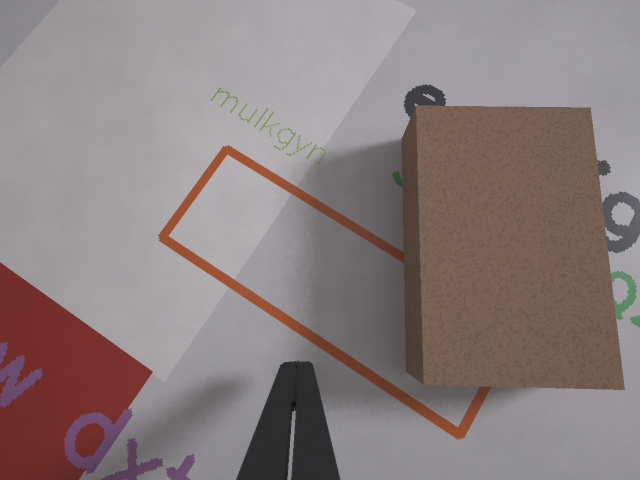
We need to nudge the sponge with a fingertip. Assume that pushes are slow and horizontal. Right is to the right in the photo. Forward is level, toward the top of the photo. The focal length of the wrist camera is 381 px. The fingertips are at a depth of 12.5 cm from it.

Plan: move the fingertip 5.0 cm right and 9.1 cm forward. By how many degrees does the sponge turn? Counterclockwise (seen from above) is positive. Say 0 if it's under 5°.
-15

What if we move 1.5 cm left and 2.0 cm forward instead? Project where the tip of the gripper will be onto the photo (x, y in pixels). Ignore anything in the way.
(253, 302)

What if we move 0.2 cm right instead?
(303, 365)
